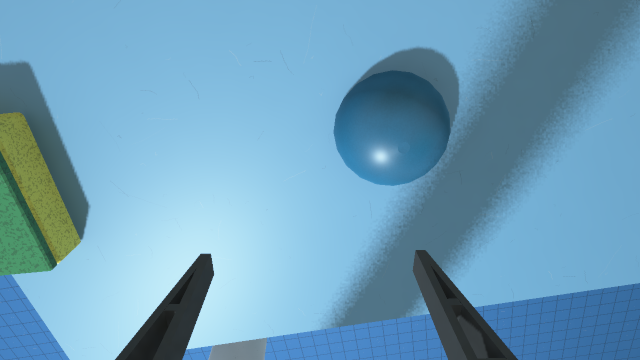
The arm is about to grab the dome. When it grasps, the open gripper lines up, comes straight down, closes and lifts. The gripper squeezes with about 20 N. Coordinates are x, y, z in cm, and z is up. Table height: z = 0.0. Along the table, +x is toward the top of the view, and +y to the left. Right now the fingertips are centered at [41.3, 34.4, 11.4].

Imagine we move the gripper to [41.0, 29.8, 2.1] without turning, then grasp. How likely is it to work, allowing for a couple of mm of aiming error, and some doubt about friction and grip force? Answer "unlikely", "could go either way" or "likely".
unlikely

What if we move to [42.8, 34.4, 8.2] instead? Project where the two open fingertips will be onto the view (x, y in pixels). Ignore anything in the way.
[230, 173] and [395, 171]

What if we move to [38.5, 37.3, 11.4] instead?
[135, 332] and [319, 328]

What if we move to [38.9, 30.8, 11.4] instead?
[332, 320] and [514, 316]

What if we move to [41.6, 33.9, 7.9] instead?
[249, 199] and [404, 197]
